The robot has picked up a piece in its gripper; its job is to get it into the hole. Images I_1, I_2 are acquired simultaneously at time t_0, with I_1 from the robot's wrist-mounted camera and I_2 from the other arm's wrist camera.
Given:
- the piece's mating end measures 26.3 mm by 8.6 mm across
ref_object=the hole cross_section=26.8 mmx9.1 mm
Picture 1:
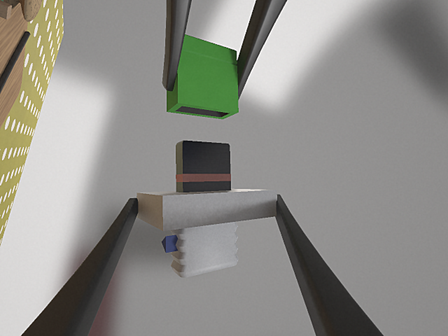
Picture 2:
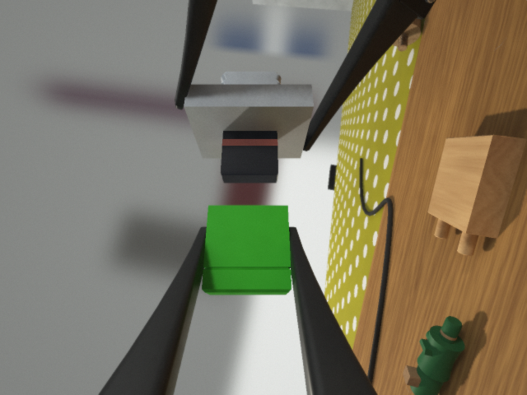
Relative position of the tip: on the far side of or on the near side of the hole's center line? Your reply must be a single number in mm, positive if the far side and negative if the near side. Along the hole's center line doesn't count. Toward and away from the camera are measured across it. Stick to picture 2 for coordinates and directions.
0.1
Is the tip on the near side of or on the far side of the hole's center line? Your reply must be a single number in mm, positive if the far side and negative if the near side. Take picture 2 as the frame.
0.1
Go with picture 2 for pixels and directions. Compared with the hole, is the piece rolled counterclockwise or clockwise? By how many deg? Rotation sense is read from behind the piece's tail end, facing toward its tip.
0°
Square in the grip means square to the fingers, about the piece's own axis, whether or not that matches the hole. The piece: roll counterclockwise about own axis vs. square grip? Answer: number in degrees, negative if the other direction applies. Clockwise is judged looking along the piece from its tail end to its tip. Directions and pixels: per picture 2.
-30
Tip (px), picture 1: (203, 143)
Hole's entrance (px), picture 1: (203, 112)
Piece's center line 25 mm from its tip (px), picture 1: (204, 192)
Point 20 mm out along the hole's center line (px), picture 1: (203, 151)
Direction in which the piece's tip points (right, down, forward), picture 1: [-0.02, -1.00, 0.08]
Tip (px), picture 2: (249, 179)
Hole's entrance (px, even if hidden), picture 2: (248, 211)
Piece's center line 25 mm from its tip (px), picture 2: (250, 134)
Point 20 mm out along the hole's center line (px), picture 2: (249, 171)
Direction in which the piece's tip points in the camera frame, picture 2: [0.00, 0.91, -0.41]
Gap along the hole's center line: 16.0 mm
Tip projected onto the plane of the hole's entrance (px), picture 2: (249, 211)
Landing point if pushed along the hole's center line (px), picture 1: (202, 112)
